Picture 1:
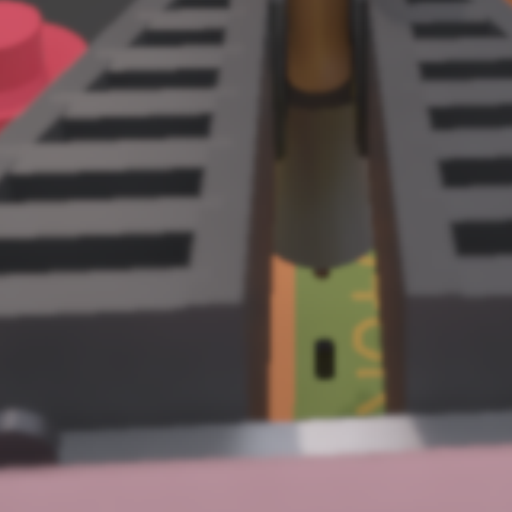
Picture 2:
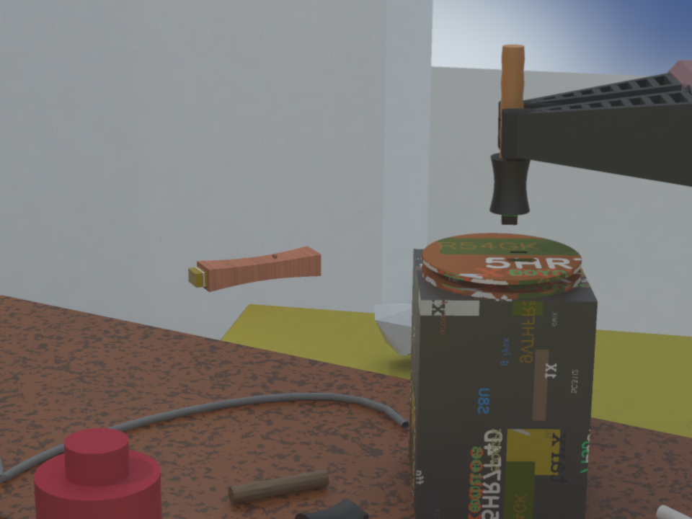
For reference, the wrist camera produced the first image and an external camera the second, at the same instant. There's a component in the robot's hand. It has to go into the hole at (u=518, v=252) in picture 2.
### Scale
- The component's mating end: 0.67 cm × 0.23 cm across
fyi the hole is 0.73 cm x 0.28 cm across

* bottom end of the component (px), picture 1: (323, 261)
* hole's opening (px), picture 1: (324, 358)
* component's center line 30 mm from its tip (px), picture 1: (319, 59)
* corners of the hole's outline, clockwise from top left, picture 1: (313, 337), (335, 337), (336, 380), (314, 381)
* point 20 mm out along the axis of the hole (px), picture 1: (325, 236)
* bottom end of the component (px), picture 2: (509, 224)
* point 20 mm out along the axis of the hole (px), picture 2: (520, 205)
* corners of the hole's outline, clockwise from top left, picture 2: (509, 251), (527, 251), (528, 253), (510, 253)
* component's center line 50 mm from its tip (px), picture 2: (512, 105)
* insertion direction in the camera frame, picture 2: [-0.01, 0.96, 0.30]
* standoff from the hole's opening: 12.0 mm
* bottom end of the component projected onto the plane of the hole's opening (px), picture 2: (508, 252)
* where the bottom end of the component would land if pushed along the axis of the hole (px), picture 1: (323, 332)

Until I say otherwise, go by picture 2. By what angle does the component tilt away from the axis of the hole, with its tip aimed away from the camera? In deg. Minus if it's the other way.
+1

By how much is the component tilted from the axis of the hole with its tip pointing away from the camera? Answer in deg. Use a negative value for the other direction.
+1

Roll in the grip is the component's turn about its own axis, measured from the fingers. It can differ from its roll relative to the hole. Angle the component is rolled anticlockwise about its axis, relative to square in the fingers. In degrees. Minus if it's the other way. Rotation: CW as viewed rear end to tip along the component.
-7

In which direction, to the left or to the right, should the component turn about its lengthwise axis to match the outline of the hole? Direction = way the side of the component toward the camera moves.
right

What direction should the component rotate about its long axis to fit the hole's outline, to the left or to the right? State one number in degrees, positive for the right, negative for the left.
+7

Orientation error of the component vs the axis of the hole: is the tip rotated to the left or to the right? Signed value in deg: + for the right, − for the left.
+1

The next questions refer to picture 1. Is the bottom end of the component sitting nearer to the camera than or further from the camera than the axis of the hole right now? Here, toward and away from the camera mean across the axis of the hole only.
further

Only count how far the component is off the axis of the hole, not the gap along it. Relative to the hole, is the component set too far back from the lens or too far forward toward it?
Too far back from the lens, 4.5 mm.
